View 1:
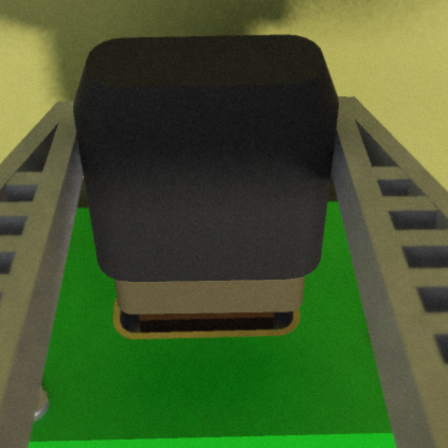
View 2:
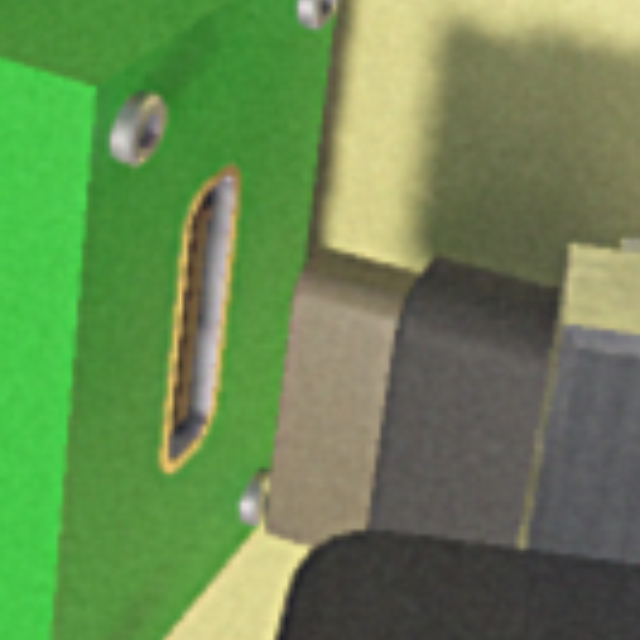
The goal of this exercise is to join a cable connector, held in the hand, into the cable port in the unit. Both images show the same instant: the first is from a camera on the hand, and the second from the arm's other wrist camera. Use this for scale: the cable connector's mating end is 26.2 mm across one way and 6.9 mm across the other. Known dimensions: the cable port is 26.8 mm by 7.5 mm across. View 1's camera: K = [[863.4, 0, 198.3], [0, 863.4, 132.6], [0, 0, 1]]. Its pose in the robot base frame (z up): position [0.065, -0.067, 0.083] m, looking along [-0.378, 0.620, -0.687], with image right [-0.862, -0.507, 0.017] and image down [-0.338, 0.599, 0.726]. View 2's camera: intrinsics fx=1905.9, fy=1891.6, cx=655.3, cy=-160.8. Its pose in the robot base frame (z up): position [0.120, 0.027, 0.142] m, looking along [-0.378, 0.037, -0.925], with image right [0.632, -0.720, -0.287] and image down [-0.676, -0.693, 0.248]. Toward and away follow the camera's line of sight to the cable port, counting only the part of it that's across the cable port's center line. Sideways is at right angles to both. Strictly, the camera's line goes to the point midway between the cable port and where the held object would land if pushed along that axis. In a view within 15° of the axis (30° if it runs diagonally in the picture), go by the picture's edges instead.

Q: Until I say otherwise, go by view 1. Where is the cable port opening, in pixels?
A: (206, 310)

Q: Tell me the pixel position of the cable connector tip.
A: (209, 293)

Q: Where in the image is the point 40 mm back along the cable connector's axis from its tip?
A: (205, 76)

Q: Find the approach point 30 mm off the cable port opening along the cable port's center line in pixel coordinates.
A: (203, 186)

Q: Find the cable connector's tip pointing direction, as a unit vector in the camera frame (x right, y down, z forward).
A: [0.02, 0.73, 0.68]

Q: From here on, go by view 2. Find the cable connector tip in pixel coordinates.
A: (294, 391)

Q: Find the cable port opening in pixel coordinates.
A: (200, 320)

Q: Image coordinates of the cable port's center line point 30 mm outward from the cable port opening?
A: (521, 426)

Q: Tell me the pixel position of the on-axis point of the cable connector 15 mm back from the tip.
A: (463, 440)

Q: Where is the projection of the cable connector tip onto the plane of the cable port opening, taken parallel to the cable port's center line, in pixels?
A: (173, 350)

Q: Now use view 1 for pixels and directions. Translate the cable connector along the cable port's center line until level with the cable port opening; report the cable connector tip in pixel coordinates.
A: (210, 335)

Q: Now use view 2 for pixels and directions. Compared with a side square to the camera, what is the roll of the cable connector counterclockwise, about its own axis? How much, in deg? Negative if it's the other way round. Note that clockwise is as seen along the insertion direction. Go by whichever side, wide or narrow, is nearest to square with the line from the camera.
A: 36

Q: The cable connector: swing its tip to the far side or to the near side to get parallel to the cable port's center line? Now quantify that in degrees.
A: far side, 3°

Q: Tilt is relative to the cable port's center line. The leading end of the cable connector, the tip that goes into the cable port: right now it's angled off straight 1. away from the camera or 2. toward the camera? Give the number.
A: 2

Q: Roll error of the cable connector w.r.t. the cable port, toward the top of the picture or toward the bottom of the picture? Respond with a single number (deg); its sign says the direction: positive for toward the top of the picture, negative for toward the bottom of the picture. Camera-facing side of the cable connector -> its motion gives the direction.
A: 1

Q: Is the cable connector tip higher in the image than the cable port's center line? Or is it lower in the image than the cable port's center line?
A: lower

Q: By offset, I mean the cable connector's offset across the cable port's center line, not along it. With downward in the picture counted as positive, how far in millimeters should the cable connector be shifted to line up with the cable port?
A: -3.1 mm

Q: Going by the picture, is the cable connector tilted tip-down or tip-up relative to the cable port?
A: tip-down

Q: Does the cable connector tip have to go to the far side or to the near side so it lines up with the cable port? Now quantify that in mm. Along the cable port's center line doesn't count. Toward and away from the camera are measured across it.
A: far side, 3.2 mm
